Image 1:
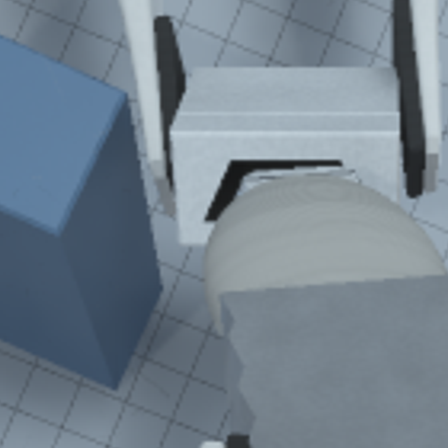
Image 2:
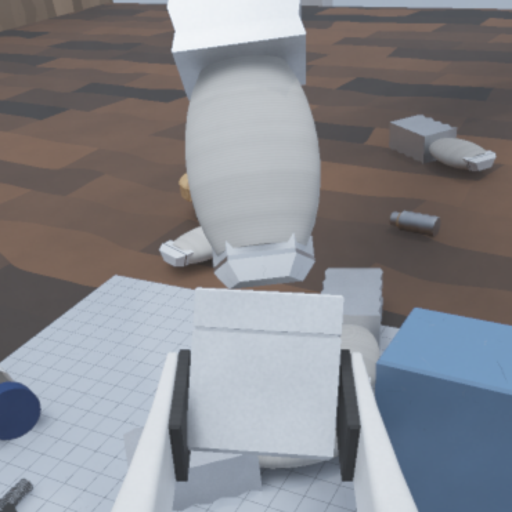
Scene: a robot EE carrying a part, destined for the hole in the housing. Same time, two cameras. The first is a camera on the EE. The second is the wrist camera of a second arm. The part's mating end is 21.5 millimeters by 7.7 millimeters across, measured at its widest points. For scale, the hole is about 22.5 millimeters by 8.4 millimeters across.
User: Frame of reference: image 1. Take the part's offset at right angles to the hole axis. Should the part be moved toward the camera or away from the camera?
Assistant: away from the camera
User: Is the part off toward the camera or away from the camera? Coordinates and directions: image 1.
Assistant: toward the camera
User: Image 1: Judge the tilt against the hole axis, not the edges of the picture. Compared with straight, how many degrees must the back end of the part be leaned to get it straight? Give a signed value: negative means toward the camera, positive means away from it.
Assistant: -3°
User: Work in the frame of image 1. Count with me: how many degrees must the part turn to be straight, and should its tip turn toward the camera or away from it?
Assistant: 3 degrees, away from the camera.
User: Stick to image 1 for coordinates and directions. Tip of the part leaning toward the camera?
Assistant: Yes
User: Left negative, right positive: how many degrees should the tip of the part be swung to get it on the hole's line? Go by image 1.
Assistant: 10°
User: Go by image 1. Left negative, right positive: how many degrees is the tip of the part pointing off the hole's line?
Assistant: -10°
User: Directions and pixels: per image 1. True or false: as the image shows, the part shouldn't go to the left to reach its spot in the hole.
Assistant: False
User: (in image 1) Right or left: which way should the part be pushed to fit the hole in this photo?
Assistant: It should be pushed to the left.
